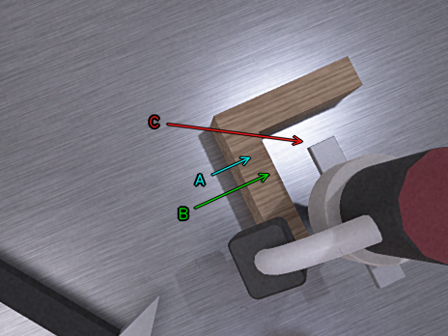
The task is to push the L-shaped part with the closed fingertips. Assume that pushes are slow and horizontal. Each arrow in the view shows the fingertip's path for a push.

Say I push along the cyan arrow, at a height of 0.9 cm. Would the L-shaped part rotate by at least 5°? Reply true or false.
false
